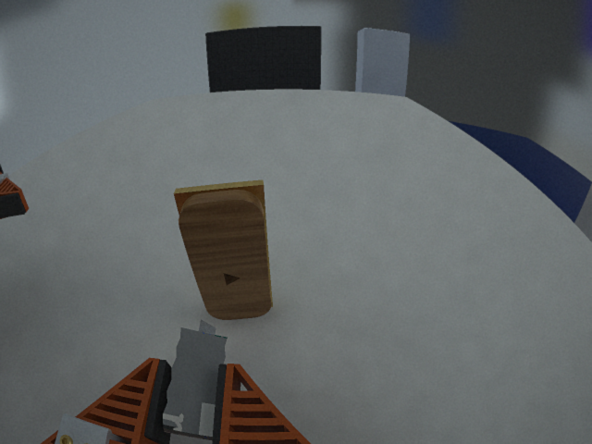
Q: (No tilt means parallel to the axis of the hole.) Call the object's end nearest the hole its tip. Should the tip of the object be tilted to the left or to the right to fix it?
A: The tip should be tilted to the left.
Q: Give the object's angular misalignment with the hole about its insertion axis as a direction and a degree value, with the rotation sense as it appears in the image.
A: clockwise 19 deg
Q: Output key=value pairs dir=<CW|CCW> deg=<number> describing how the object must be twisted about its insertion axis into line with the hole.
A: dir=CCW deg=19
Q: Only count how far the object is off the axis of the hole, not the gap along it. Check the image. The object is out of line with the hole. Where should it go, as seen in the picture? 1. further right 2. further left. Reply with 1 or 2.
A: 1
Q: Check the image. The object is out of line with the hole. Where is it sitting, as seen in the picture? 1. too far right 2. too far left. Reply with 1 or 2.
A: 2
